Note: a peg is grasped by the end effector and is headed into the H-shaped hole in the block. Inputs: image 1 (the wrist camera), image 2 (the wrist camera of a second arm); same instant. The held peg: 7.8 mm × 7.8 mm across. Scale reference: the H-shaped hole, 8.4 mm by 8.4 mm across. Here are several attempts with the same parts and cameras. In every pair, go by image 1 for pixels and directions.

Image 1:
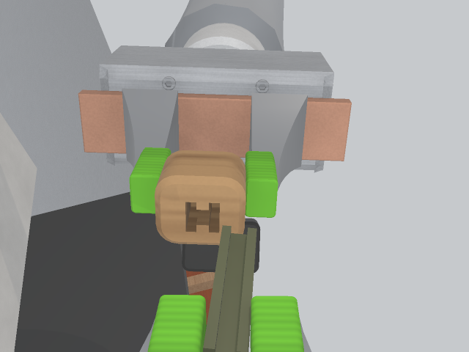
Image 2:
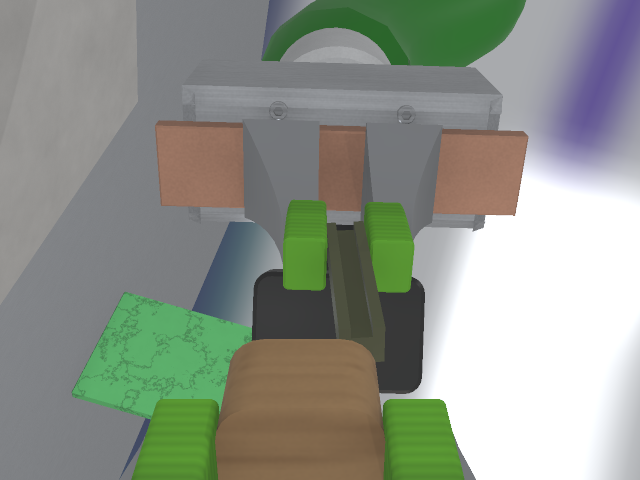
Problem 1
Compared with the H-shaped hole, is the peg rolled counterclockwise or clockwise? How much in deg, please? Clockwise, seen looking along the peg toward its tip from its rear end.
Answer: clockwise, 1.9 degrees

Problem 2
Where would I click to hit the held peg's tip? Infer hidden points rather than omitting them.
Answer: (238, 240)

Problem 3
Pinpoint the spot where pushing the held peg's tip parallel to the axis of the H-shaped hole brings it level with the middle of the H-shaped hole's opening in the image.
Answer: (239, 219)

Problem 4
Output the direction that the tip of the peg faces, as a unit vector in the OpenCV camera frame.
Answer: [0.08, -0.54, 0.84]

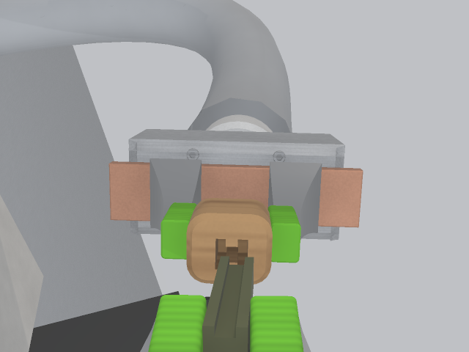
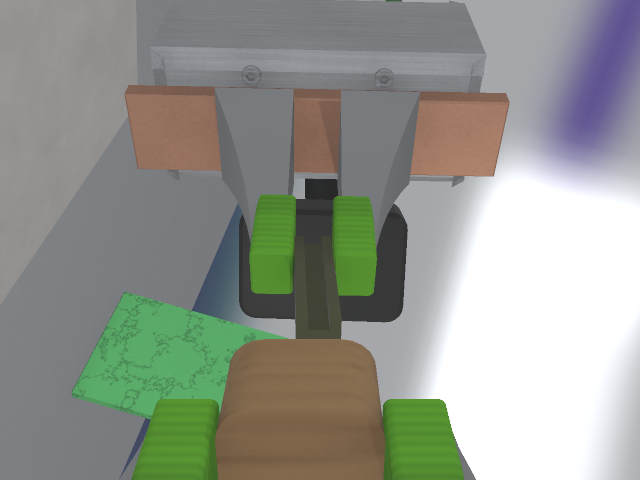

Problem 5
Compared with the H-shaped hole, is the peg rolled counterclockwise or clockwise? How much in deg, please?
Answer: counterclockwise, 1.2 degrees

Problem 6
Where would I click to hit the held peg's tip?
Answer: (237, 272)

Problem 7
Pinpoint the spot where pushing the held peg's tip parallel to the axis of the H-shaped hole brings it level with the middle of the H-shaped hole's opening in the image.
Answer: (238, 254)

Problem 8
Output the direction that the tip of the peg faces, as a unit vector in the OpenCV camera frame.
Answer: [0.07, -0.20, 0.98]
